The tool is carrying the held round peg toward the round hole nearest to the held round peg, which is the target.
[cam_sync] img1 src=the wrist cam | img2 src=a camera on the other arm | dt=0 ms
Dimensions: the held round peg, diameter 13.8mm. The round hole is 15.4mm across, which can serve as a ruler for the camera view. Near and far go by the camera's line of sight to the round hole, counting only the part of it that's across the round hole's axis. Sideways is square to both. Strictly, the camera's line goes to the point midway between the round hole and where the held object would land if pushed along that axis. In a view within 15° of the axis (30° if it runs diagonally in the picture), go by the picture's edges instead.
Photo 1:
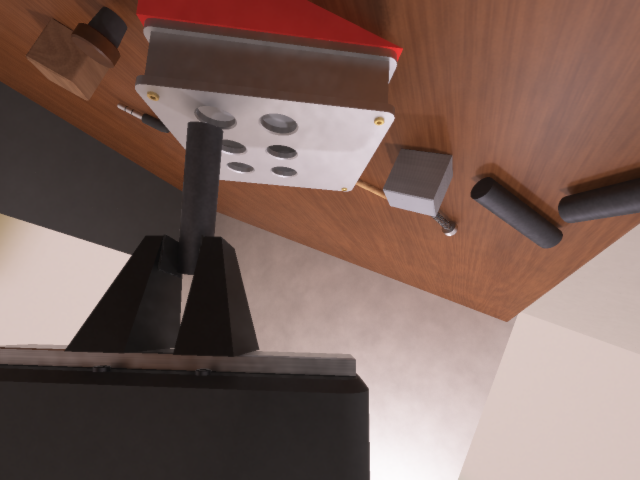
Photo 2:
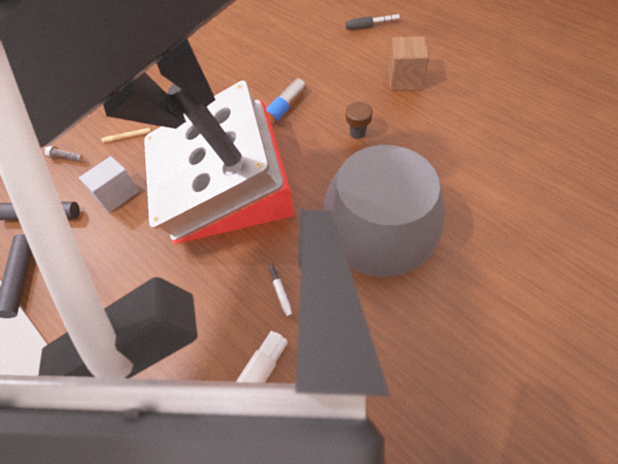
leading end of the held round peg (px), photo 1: (205, 127)
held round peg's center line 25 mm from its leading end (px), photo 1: (201, 188)

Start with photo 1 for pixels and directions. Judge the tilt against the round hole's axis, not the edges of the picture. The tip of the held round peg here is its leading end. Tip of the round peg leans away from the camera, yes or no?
No

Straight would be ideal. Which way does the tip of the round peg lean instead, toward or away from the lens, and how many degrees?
Toward the lens, 11°
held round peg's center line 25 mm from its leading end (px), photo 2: (212, 132)
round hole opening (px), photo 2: (232, 165)
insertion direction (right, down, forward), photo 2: [0.40, 0.41, 0.82]
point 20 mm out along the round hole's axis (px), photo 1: (210, 164)
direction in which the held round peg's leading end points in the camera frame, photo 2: [0.41, 0.57, 0.71]

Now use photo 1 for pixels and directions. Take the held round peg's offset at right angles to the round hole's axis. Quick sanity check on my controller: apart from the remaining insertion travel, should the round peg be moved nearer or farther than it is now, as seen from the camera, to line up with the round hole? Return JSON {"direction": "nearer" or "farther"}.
{"direction": "nearer"}

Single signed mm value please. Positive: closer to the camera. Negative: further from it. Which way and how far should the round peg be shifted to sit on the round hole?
2
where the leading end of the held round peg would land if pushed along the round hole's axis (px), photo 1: (207, 118)
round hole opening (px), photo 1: (216, 118)
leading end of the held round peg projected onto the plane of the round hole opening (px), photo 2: (236, 162)
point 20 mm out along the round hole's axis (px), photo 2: (215, 149)

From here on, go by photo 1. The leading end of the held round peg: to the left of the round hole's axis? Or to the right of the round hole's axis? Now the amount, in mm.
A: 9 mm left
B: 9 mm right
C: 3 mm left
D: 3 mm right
C
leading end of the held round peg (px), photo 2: (233, 159)

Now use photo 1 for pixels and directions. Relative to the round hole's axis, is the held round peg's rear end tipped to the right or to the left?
right

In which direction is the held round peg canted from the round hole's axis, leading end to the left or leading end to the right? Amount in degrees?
2 degrees left

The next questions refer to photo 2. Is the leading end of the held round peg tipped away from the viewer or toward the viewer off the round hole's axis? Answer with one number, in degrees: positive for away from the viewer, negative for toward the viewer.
-9
